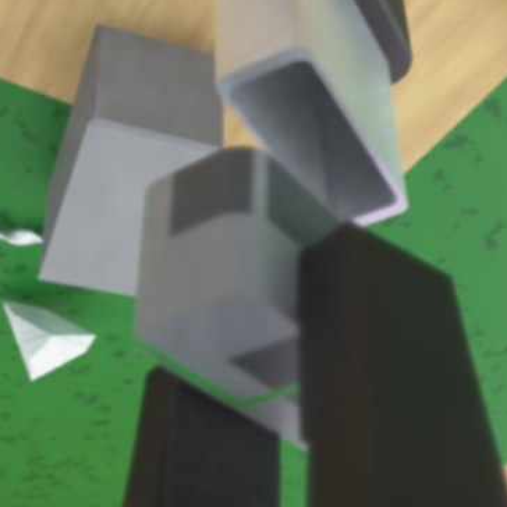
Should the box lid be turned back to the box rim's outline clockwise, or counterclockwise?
clockwise
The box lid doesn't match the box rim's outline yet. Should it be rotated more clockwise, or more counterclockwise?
It should be rotated more clockwise.
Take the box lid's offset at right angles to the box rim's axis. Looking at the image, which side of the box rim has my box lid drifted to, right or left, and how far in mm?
Left, 4.3 mm
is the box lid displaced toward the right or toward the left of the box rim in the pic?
toward the left
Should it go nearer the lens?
Yes
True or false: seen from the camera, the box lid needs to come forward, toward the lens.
True
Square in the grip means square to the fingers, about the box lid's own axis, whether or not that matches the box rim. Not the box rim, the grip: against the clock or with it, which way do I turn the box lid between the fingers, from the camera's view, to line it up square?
against
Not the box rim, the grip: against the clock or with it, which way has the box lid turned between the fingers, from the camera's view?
with
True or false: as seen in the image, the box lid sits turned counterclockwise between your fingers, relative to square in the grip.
False
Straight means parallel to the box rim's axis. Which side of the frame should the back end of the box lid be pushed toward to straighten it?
Right
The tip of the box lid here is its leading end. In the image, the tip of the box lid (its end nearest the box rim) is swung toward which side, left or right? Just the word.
right
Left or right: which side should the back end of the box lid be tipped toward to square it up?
Right
